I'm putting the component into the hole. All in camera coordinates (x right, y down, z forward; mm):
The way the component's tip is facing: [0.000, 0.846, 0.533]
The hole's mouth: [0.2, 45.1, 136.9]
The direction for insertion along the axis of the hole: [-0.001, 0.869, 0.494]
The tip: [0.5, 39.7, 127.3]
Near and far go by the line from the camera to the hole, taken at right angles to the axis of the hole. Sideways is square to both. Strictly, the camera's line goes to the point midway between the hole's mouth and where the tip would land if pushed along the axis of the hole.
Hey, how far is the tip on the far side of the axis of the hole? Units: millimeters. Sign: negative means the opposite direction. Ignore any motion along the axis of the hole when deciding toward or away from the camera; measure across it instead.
-5.7

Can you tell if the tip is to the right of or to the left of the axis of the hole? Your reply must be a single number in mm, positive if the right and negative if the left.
0.4

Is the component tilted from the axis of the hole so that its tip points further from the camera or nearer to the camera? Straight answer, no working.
further
